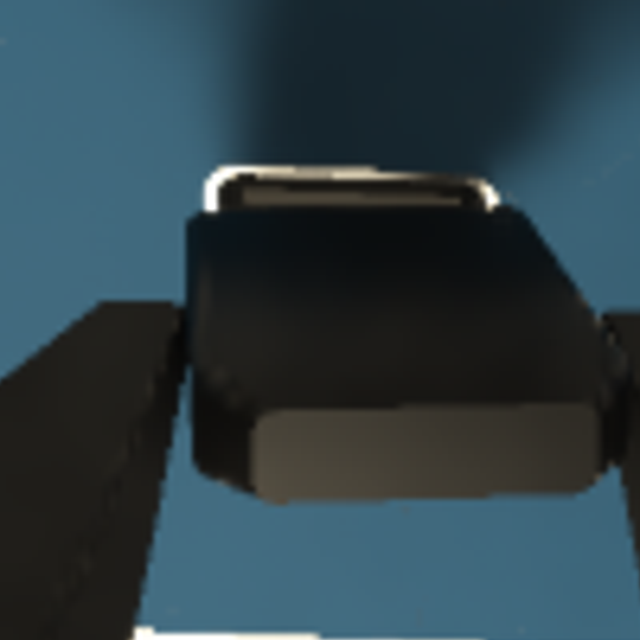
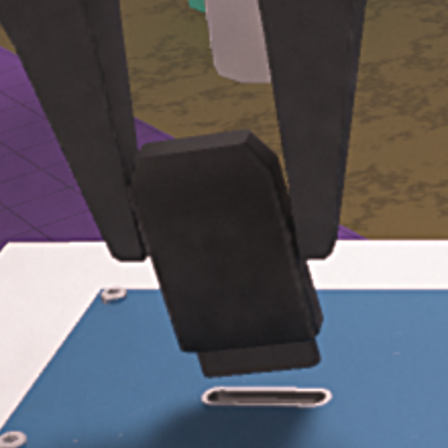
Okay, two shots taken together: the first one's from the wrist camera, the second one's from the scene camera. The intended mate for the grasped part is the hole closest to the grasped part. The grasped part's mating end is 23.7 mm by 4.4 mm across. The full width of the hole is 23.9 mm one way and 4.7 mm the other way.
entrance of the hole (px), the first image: [351, 203]
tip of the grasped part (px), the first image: [349, 229]
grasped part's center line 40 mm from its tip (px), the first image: [409, 401]
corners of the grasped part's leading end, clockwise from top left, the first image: [209, 206], [487, 202], [485, 252], [210, 257]
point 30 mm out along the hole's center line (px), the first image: [342, 342]
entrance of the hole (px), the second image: [266, 396]
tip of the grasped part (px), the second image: [262, 367]
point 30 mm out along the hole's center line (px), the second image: [246, 257]
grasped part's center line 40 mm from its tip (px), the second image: [206, 185]
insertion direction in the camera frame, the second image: [0.09, 0.92, 0.38]
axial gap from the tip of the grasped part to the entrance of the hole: 6.5 mm
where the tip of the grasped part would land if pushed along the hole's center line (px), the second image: [266, 396]
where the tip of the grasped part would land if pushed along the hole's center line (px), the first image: [351, 203]
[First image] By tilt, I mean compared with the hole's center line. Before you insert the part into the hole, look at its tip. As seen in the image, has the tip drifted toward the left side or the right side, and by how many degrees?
The left side, 6 degrees
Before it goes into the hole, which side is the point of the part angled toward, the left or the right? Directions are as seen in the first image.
It's angled toward the left.
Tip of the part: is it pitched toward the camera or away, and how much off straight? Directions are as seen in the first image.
Away, 5°
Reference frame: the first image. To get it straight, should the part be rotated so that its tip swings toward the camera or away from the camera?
Toward the camera
